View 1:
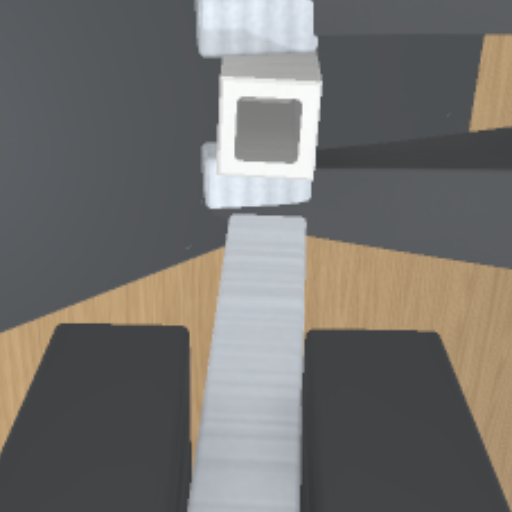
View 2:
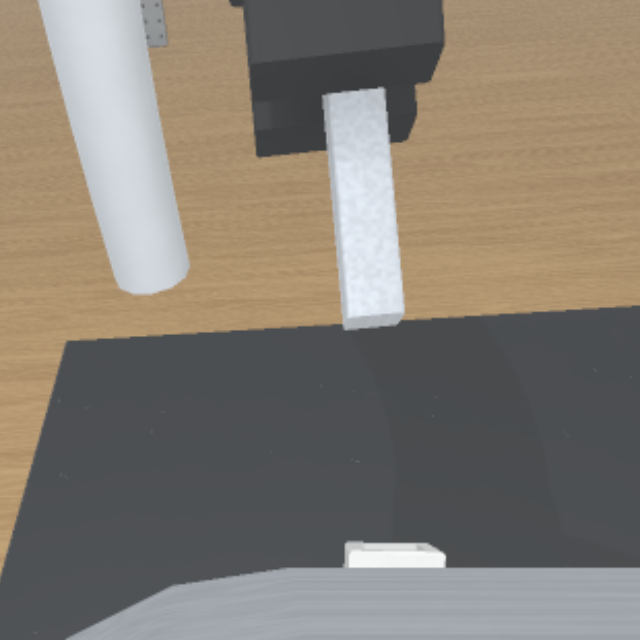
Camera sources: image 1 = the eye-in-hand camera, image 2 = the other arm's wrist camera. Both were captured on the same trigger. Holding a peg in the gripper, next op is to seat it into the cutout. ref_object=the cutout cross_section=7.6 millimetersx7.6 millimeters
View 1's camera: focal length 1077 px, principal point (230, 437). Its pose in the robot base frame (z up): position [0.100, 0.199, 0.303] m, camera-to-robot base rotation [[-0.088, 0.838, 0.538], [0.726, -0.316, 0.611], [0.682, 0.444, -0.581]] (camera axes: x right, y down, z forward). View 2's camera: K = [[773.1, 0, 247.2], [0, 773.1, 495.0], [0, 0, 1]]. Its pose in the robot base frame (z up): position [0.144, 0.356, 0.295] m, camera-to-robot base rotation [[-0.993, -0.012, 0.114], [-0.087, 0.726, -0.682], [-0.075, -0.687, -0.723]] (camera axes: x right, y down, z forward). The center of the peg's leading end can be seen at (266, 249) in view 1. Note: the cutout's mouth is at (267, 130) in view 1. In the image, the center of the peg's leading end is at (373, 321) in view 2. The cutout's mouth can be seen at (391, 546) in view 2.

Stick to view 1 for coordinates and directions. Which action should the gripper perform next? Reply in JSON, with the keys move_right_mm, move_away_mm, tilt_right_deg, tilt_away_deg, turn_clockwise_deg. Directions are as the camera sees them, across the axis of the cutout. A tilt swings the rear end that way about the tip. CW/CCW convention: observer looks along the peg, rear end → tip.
{"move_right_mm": 0.3, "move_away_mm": -2.8, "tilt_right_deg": 3, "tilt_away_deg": -6, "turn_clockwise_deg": 2}
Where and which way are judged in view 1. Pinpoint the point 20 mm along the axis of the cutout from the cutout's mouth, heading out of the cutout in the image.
(268, 188)
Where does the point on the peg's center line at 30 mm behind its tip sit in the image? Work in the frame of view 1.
(250, 444)
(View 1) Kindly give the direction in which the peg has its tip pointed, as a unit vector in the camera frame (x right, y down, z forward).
[0.07, -0.62, 0.78]
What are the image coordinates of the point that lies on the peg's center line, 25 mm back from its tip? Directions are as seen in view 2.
(355, 129)
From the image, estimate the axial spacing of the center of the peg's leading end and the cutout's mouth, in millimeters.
29.2 mm
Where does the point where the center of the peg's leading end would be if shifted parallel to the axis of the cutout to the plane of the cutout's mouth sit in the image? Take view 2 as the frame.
(370, 546)
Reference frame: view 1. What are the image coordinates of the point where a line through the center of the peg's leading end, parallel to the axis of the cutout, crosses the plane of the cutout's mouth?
(265, 154)
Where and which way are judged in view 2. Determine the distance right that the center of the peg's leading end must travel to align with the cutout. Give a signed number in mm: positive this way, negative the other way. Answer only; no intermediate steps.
2.8
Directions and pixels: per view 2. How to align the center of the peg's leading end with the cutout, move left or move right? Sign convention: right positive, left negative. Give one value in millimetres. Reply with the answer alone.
2.8
